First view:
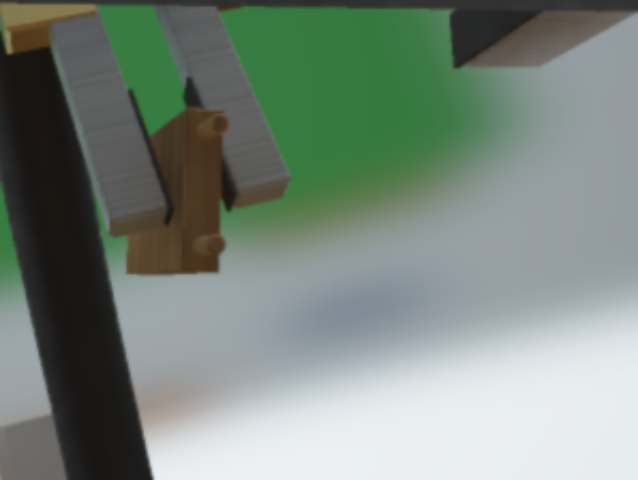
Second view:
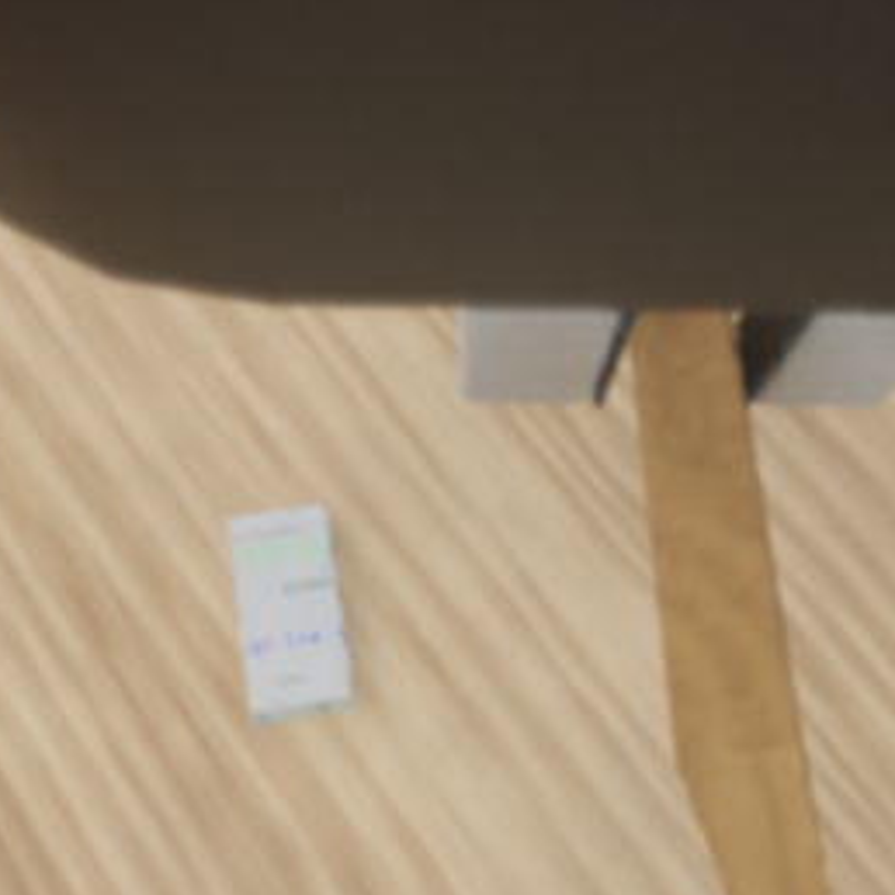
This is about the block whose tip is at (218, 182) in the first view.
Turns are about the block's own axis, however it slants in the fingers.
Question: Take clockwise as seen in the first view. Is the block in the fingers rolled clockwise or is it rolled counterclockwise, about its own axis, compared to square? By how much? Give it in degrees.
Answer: clockwise, 17°
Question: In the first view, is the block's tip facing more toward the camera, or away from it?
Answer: toward
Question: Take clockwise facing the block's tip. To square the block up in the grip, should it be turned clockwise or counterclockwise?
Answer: counterclockwise
